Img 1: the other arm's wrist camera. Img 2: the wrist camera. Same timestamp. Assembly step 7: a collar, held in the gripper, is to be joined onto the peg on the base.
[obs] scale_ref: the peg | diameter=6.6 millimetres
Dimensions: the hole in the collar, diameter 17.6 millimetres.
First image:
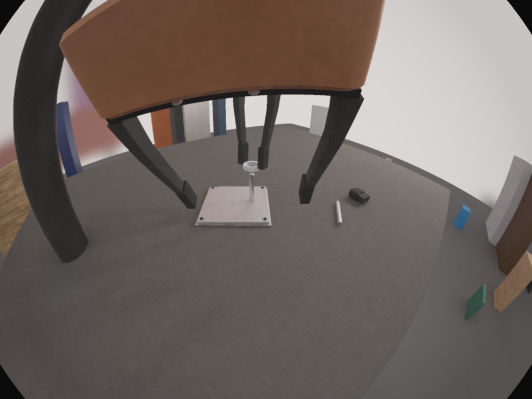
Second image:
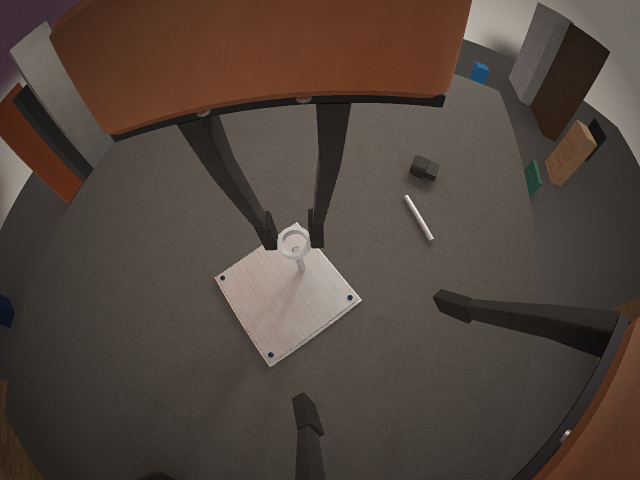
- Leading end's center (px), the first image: [252, 168]
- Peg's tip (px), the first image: [251, 173]
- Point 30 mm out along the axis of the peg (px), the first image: [251, 152]
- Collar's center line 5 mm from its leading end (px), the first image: [252, 165]
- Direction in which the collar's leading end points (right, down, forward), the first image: [-0.04, 0.85, 0.52]
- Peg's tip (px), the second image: [296, 250]
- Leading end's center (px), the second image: [295, 244]
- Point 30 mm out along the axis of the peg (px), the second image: [290, 231]
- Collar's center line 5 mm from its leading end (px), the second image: [294, 241]
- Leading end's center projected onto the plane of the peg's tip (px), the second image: [296, 249]
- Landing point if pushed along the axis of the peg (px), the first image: [252, 173]
